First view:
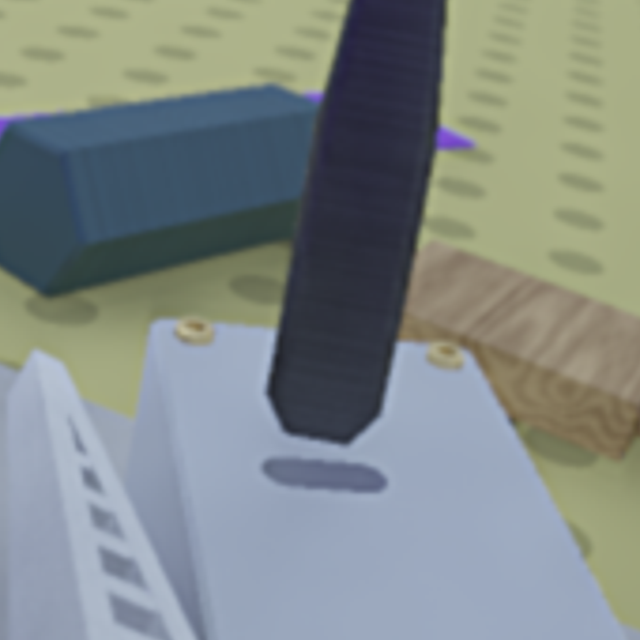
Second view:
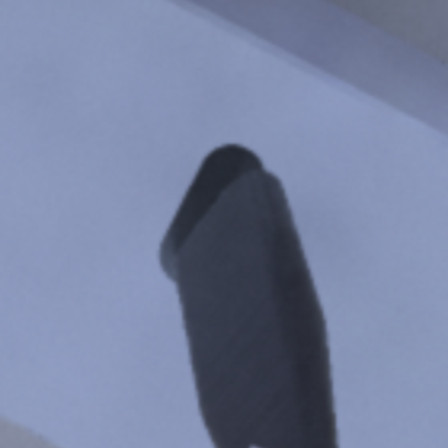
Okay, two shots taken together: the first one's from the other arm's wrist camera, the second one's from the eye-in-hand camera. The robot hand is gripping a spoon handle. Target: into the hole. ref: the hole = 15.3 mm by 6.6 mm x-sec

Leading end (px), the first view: [316, 436]
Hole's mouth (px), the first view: [325, 474]
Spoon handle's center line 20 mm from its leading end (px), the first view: [351, 267]
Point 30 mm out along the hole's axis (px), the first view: [381, 235]
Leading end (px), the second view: [224, 214]
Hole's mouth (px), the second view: [212, 216]
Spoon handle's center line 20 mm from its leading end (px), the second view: [245, 296]
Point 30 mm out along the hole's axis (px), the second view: [197, 311]
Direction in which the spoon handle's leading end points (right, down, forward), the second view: [-0.12, -0.49, 0.86]
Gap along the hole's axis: 4.7 mm
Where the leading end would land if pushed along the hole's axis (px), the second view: [226, 201]
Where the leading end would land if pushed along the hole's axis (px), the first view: [308, 470]

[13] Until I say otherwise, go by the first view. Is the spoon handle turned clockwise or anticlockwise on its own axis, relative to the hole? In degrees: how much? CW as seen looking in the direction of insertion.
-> 12.0° clockwise

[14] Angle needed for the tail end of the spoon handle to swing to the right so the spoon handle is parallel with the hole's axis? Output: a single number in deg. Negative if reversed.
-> 1.2

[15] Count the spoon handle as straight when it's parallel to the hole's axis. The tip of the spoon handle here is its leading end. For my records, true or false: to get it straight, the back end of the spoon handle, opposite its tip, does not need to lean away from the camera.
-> True

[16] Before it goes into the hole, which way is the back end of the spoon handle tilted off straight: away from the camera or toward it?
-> The back end is tilted 8.9° away from the camera.

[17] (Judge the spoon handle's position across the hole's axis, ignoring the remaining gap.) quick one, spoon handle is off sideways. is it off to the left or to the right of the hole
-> to the left

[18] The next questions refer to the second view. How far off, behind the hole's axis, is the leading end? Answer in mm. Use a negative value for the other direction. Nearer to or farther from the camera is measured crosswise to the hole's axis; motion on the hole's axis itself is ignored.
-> -1.7
